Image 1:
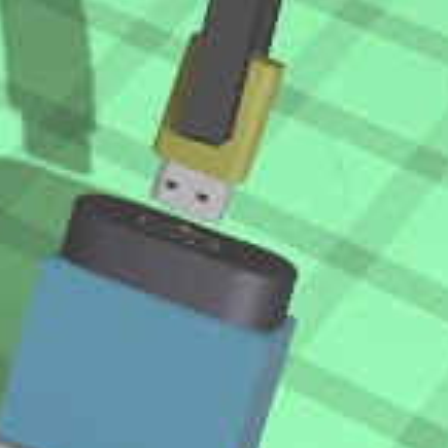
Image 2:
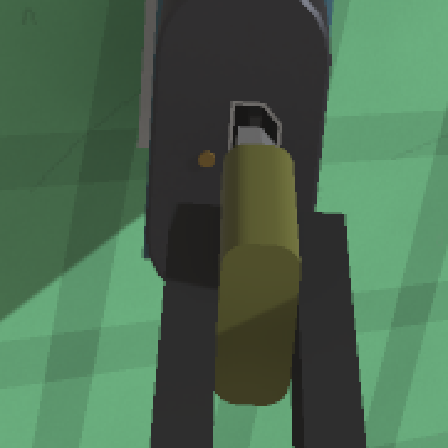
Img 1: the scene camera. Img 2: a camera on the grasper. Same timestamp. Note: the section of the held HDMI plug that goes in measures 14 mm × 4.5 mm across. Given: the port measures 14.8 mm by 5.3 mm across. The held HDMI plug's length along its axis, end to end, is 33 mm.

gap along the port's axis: 4.8 mm
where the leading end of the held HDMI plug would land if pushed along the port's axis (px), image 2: (252,162)
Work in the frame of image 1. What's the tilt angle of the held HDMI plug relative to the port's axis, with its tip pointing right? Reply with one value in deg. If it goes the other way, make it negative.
-2.3
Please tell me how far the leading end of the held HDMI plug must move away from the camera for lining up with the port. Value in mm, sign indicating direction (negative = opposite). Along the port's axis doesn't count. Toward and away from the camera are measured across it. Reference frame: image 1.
0.0
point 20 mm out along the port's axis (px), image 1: (205,135)
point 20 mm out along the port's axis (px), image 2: (253,246)
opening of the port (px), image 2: (252,161)
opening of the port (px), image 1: (176,233)
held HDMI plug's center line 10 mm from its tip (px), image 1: (199,161)
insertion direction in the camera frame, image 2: [-0.01, -0.41, 0.91]
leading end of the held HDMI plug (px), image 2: (252,181)
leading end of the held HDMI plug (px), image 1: (183,209)
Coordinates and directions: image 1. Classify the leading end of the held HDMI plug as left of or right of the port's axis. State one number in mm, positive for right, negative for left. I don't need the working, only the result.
-0.1
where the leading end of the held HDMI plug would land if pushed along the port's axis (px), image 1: (176,233)
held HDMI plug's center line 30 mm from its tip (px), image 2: (255,312)
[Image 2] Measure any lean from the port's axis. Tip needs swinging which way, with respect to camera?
Toward the camera.
